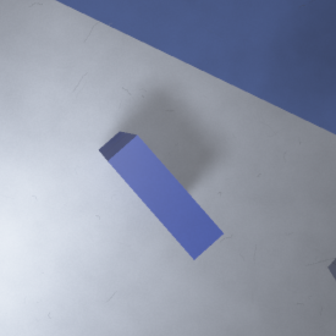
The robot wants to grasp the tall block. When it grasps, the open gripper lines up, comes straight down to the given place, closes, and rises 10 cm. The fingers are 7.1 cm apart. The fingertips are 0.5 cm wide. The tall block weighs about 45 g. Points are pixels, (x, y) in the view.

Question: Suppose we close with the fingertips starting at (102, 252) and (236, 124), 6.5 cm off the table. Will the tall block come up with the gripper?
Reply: Yes
